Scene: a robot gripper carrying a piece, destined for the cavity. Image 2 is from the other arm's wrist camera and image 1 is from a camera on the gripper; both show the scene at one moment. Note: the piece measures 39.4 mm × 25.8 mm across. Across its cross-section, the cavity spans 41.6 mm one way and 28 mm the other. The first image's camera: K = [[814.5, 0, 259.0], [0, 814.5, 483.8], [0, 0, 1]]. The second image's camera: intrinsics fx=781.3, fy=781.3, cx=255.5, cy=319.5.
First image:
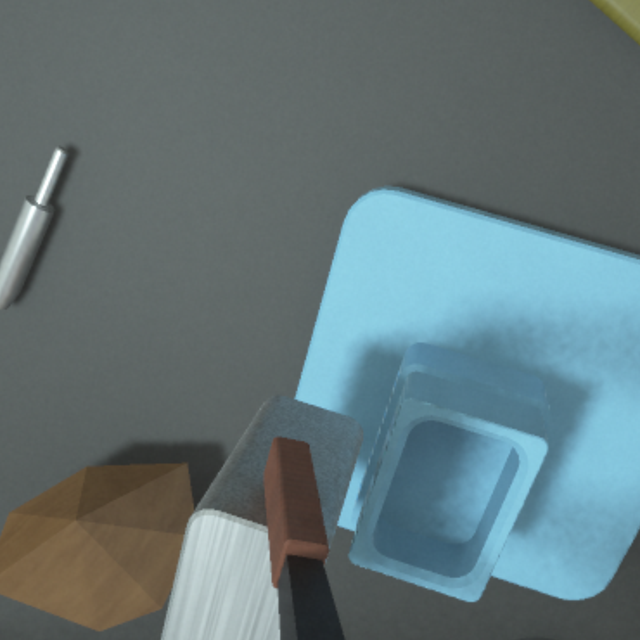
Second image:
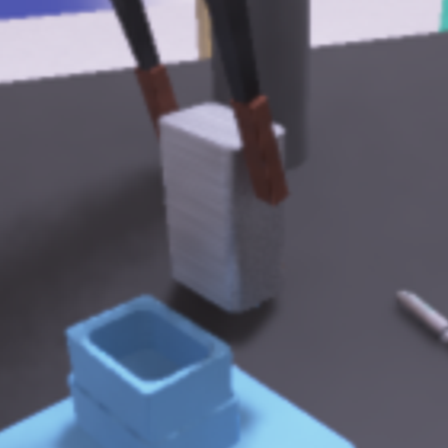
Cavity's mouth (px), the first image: (442, 506)
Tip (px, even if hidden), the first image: (296, 475)
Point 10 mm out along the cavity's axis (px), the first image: (440, 525)
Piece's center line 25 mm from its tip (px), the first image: (275, 522)
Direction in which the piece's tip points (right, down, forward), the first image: [0.23, -0.44, 0.87]
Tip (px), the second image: (226, 282)
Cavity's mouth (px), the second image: (146, 339)
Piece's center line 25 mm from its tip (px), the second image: (224, 221)
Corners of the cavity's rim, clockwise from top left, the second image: (79, 330), (144, 301), (216, 348), (149, 383)
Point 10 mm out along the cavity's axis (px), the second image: (144, 315)
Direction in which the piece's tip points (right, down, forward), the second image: [0.01, 0.84, 0.55]
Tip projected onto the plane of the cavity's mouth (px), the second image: (227, 299)
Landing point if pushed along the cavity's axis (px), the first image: (302, 463)
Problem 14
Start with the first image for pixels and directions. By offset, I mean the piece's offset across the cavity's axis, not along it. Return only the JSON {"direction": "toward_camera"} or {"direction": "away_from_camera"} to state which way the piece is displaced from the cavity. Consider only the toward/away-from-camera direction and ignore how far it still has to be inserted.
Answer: {"direction": "toward_camera"}
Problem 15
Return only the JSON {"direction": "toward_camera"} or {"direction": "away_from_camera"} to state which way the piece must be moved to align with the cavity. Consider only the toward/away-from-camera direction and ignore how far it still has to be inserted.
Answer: {"direction": "away_from_camera"}
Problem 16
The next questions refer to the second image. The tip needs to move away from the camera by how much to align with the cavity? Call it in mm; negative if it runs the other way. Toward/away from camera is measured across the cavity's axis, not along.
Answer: -22
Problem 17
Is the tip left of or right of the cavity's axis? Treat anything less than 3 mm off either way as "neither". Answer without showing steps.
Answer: Right
